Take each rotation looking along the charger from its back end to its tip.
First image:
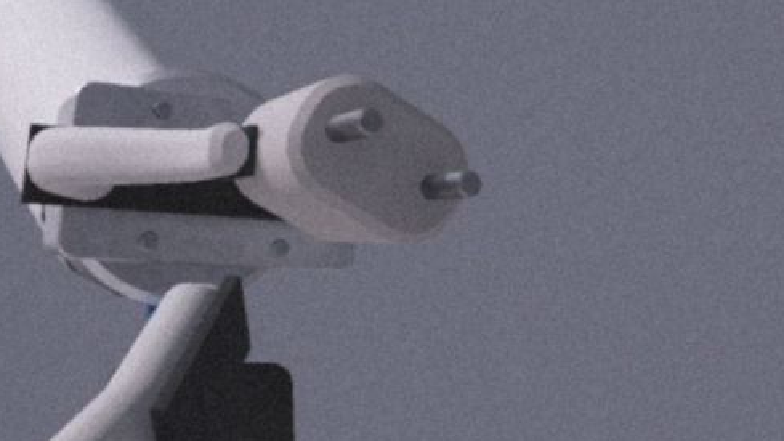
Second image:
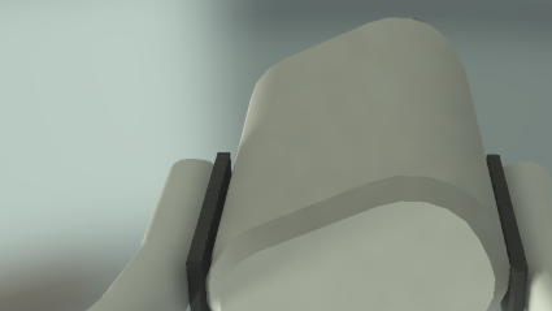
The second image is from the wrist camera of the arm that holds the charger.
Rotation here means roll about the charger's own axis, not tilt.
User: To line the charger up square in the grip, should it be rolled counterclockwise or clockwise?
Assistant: Clockwise
